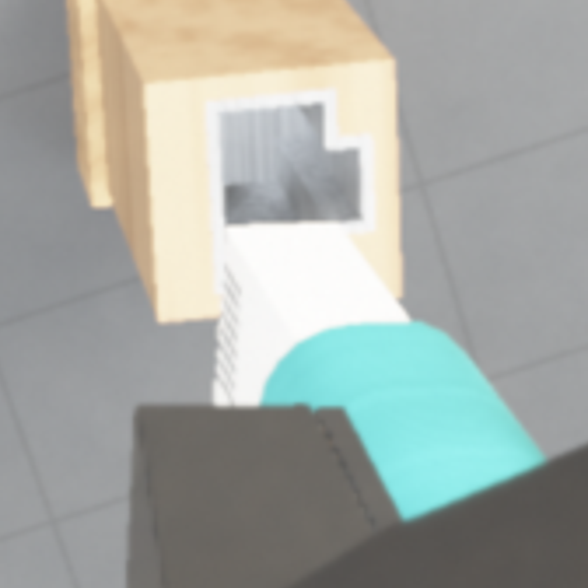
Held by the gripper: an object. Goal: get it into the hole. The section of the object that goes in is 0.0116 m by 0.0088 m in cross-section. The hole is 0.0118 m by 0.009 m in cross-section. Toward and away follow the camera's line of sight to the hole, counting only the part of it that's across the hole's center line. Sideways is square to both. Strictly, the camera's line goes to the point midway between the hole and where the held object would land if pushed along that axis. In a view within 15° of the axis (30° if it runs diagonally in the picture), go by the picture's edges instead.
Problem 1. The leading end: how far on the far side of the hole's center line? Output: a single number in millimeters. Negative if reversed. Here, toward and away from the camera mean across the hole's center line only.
+1.0
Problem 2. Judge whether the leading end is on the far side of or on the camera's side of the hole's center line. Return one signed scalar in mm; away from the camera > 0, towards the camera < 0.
+1.0
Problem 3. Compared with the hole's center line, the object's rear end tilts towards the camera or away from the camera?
Away
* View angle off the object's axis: 32°
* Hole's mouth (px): (274, 192)
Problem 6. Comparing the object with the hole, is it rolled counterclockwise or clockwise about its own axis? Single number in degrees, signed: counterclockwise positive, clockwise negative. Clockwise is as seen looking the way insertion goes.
-6
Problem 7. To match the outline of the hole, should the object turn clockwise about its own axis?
No
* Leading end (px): (273, 313)
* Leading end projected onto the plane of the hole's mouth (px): (231, 230)
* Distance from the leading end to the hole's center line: 3.7 mm
